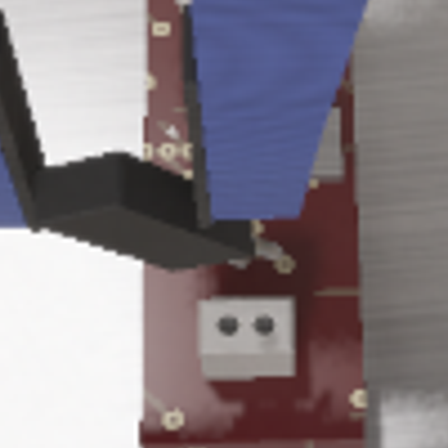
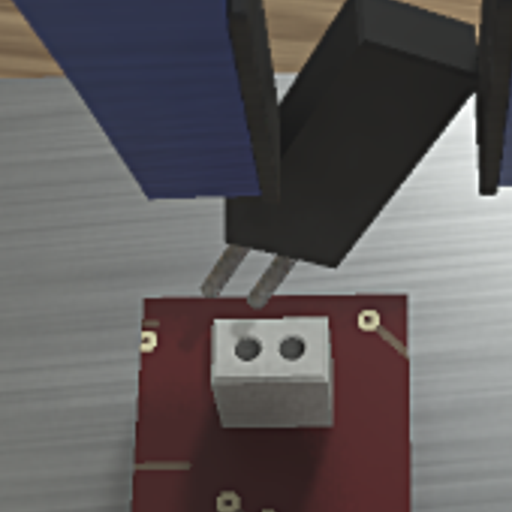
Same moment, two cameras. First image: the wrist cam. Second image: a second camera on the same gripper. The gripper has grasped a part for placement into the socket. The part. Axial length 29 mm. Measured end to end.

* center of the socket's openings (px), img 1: (246, 324)
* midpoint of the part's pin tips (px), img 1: (259, 256)
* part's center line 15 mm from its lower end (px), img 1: (172, 224)
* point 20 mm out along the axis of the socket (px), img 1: (240, 253)
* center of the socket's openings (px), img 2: (269, 348)
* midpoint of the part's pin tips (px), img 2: (232, 295)
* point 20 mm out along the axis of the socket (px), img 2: (246, 217)
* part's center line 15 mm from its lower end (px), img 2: (321, 171)
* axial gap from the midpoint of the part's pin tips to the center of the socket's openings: 13.1 mm
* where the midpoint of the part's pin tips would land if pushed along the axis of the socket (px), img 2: (249, 374)
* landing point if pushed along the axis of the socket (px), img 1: (261, 302)

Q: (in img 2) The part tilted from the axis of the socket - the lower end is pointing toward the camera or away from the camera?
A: toward

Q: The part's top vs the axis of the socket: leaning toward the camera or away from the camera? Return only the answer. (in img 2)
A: away

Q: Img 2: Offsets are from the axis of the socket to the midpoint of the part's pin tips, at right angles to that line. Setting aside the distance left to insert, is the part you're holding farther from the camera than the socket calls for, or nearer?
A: Nearer

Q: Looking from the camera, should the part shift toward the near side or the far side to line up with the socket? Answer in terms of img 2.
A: Far side

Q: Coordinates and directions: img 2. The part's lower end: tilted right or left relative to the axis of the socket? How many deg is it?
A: left, 28°

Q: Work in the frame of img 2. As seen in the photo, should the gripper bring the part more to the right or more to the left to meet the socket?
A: It should bring it more to the right.

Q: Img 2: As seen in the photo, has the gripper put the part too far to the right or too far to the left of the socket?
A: It has put it too far to the left.

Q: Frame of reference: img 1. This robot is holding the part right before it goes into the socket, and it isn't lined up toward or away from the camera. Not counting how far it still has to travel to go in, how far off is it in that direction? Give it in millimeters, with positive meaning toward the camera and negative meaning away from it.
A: -2.2 mm

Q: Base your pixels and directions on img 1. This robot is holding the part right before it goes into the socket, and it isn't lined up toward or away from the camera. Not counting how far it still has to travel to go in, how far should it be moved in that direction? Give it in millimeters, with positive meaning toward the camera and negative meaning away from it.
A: +2.2 mm
